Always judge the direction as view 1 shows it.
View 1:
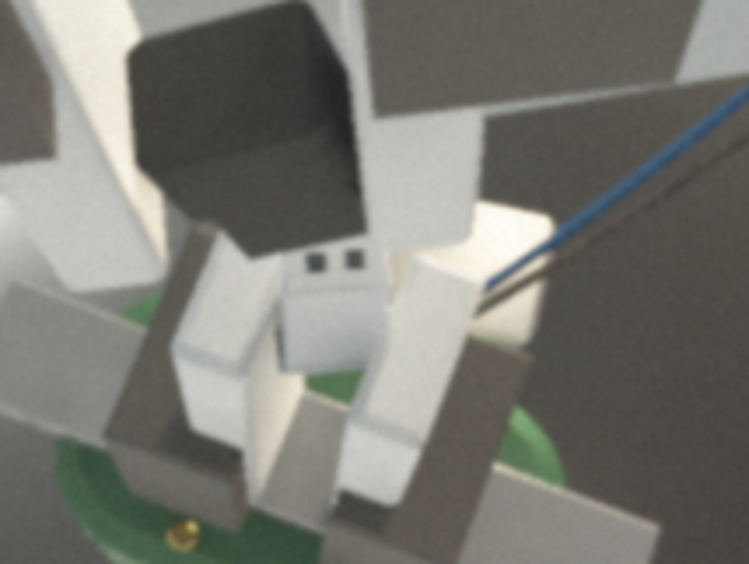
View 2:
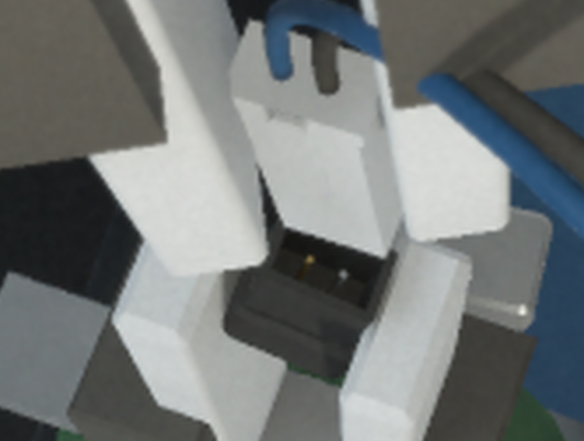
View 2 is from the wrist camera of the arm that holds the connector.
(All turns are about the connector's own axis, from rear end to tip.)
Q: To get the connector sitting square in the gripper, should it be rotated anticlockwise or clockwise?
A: Clockwise
